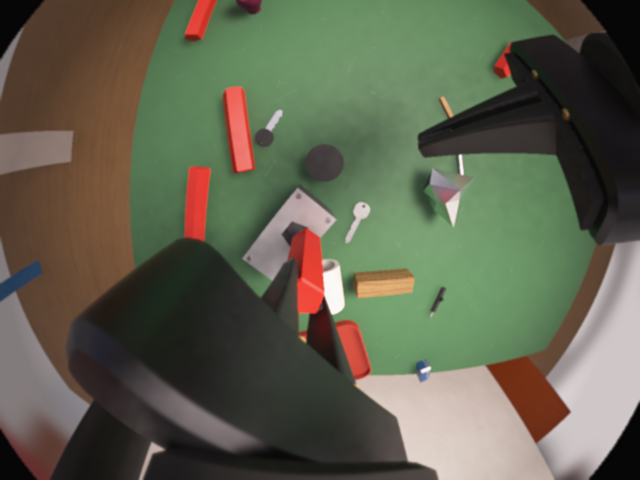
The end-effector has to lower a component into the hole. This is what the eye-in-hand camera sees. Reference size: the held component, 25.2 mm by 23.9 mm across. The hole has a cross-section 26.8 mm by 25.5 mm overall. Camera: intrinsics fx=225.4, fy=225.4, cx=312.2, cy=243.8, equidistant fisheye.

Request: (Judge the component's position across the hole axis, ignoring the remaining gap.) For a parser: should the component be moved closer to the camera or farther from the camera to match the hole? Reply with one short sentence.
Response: It should be moved closer to the camera.
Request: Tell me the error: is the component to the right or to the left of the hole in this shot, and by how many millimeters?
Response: To the right, 10.6 millimeters
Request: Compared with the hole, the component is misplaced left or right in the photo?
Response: Right
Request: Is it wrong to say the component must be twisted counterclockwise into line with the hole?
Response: No
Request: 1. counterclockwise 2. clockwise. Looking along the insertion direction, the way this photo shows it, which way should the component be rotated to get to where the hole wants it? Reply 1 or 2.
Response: 1
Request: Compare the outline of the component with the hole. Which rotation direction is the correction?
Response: Counterclockwise
